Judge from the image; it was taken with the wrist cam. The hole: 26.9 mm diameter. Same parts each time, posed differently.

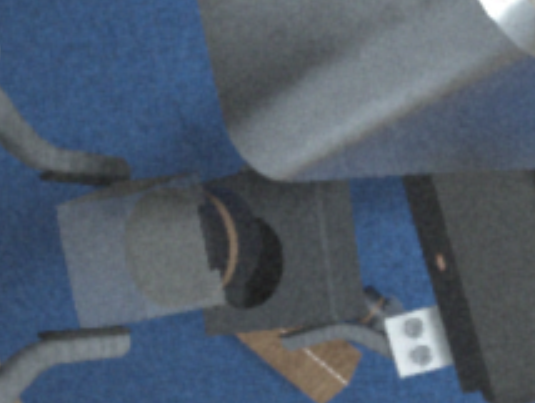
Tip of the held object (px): (219, 239)
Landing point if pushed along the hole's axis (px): (262, 240)
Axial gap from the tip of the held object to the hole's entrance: 21.2 mm

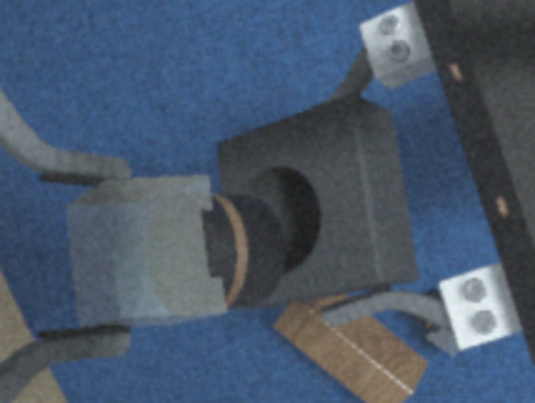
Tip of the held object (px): (249, 250)
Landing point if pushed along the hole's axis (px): (271, 251)
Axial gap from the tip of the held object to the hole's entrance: 8.7 mm

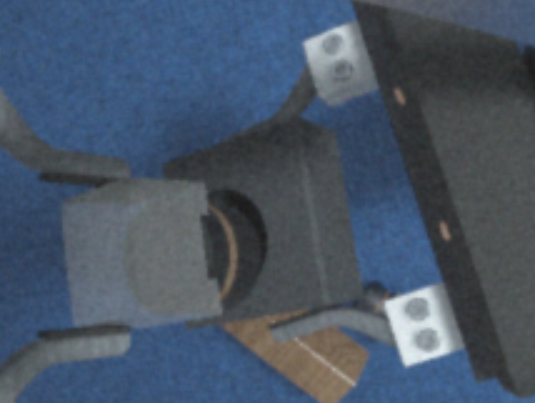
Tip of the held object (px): (218, 258)
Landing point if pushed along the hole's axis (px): (224, 257)
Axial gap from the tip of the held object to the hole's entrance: 2.3 mm

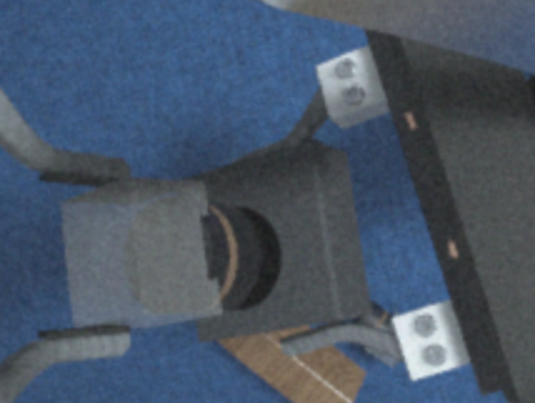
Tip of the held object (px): (218, 258)
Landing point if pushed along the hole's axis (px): (236, 258)
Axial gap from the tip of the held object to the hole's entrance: 8.2 mm

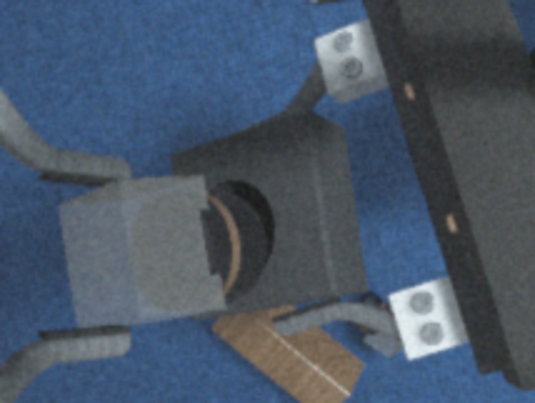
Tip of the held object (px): (226, 247)
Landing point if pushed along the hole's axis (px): (235, 247)
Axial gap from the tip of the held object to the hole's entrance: 4.1 mm

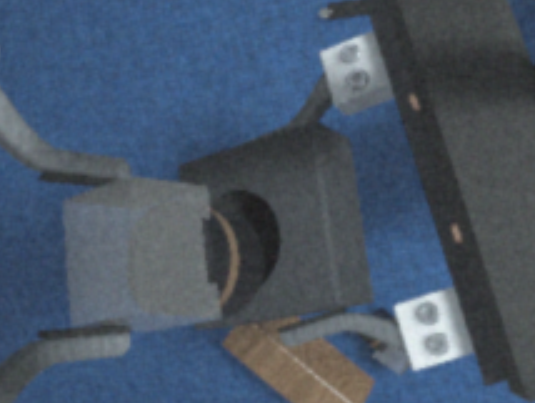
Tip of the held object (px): (222, 265)
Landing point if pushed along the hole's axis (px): (233, 266)
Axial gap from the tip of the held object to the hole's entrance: 5.1 mm

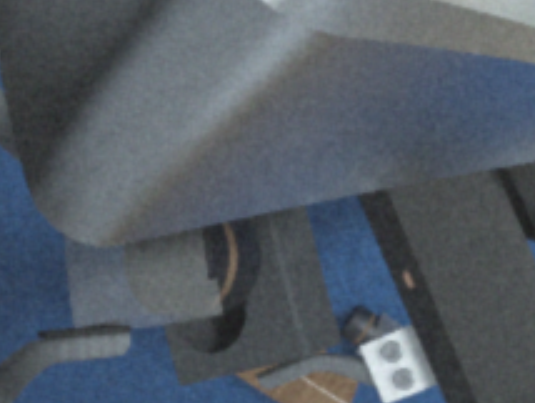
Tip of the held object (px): (218, 258)
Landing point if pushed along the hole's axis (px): (237, 256)
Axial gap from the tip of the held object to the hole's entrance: 8.4 mm
